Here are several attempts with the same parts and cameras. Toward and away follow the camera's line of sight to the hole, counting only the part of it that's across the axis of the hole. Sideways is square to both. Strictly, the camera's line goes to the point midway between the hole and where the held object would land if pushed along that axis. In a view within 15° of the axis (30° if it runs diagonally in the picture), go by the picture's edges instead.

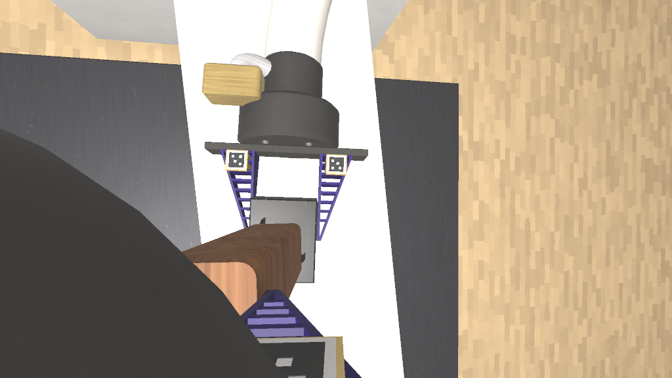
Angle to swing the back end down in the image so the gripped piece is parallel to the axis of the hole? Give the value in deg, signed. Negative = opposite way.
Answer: 2
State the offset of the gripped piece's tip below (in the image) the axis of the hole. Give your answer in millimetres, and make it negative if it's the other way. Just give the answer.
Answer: 0.5
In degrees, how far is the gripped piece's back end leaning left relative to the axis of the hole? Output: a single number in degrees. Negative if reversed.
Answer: 4
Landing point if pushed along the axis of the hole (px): [279, 241]

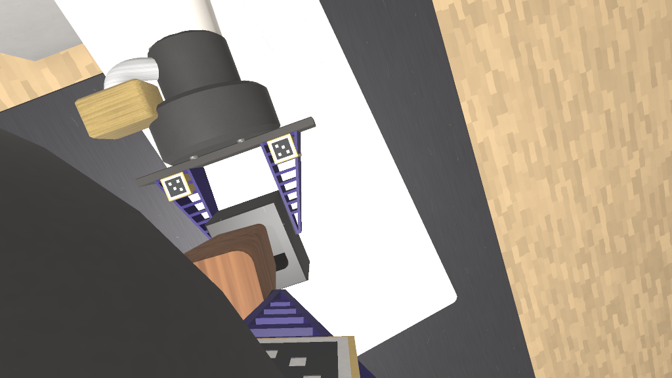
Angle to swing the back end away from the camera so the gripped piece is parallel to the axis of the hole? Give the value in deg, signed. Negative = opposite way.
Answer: 19
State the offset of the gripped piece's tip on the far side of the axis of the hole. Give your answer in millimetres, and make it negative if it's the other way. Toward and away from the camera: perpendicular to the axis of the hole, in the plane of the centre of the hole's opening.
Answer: -1.2
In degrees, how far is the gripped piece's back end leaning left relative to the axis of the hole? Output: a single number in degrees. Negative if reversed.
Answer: 0
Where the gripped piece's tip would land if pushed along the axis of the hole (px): [248, 247]

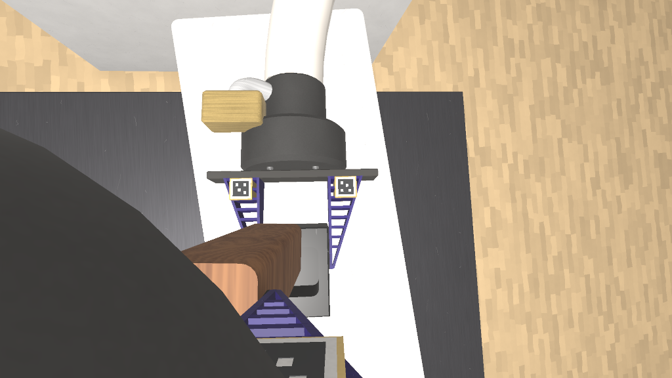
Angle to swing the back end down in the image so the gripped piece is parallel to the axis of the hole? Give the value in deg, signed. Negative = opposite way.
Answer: 0
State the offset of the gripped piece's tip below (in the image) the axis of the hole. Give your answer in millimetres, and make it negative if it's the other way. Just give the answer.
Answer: -18.3
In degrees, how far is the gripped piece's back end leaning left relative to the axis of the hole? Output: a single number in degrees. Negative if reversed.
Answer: 3
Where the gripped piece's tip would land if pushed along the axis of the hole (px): [277, 246]

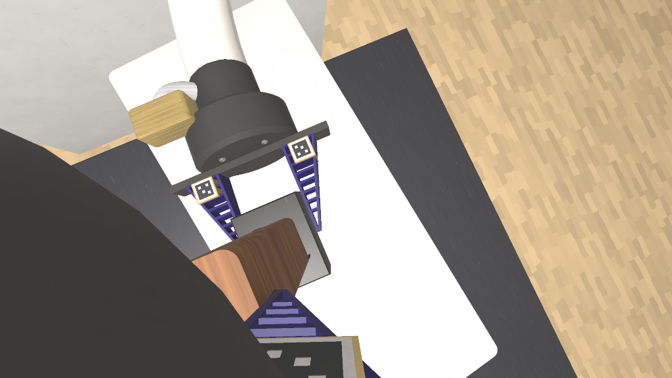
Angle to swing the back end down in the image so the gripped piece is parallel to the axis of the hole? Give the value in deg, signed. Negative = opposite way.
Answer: 0
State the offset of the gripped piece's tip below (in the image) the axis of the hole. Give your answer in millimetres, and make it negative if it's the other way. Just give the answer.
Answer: 0.1
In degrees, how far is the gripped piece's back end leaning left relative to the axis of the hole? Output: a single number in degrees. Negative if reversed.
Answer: 0
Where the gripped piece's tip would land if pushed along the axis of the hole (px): [280, 246]

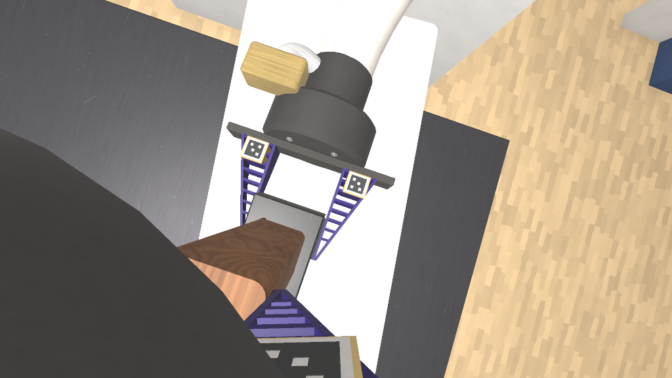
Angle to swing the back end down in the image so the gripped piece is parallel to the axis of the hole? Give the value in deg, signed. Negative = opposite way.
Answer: 0
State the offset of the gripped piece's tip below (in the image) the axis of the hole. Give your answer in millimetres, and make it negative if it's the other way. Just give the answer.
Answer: 0.1
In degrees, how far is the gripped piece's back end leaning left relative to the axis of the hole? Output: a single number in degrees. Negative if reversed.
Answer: 0
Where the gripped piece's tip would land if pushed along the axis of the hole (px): [274, 248]

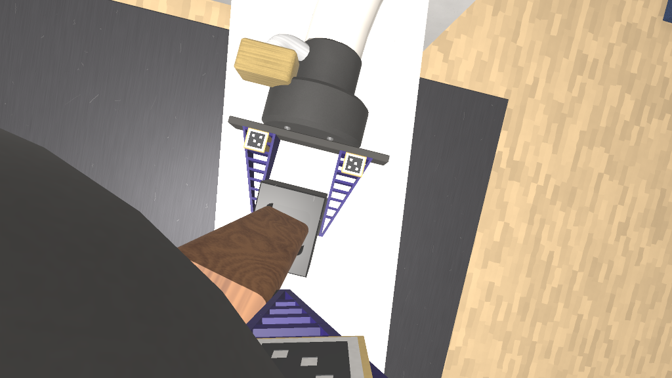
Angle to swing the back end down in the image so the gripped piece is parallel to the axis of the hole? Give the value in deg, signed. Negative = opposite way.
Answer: 1
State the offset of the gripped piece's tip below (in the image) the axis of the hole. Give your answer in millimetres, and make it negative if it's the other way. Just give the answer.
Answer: -0.2
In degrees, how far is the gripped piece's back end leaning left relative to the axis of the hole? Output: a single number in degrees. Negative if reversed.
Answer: 0
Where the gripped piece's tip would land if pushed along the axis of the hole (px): [284, 229]

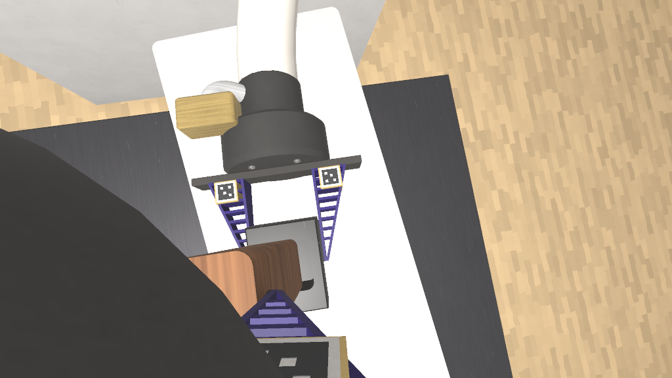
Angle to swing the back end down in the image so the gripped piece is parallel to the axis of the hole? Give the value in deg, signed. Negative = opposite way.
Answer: 5
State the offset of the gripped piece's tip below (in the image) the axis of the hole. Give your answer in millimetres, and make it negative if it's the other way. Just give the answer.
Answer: -2.1
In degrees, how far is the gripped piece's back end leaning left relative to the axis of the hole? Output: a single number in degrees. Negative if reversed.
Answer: 1
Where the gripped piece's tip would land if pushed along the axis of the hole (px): [276, 264]

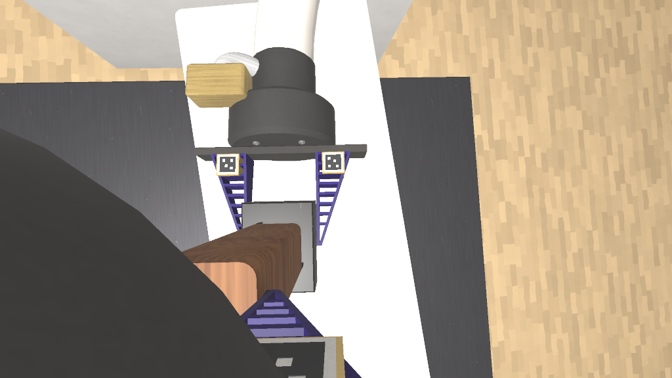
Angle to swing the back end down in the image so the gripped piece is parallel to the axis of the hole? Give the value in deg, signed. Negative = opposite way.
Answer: 0
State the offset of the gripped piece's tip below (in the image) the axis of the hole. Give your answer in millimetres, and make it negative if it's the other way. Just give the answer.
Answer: 0.0
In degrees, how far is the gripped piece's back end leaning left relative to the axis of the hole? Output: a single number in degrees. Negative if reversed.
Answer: 0
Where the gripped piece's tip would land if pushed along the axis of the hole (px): [278, 246]
